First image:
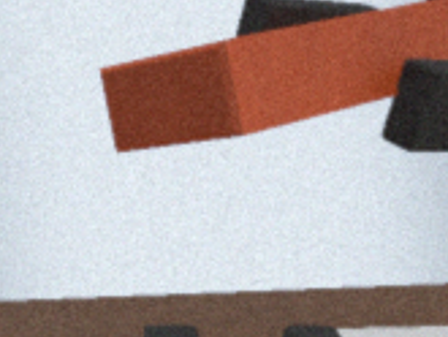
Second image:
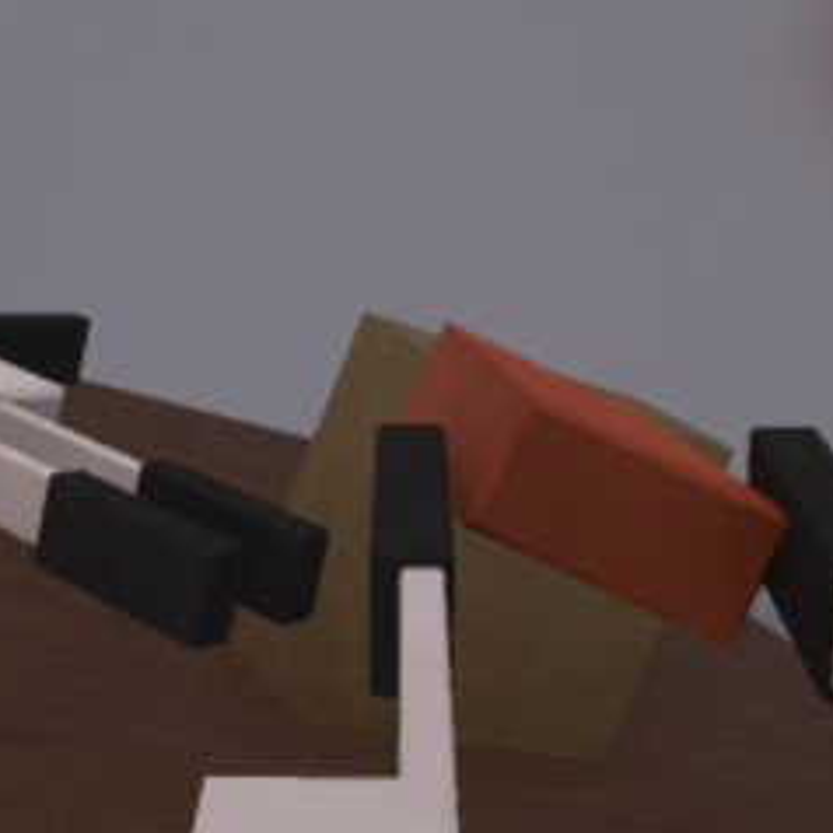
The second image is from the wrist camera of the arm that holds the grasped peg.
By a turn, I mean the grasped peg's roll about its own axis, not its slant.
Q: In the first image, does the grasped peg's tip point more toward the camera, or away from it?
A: Toward
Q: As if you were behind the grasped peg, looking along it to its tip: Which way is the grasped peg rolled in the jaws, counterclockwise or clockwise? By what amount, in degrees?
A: 26° clockwise
